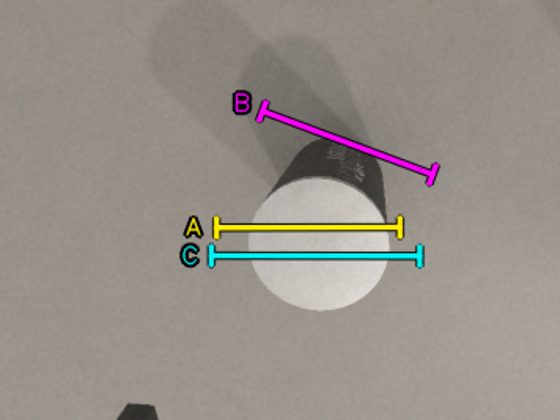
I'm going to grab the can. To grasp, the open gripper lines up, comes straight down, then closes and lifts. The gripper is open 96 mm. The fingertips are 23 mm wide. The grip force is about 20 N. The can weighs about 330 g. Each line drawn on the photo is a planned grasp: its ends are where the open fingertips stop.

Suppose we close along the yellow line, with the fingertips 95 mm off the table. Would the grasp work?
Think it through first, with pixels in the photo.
Open fingertips: (216, 227) and (400, 227)
Way in: clear.
The fingers overlap it by 27 mm from their tips.
Width at the pads: 66 mm
Once gripped, the pads press on it head-on.
Weight: about 330 g
Center of mass: (328, 209), 1 mm horizontally from the middle of where it's gripped
The pads can hold that.
Answer: Yes.
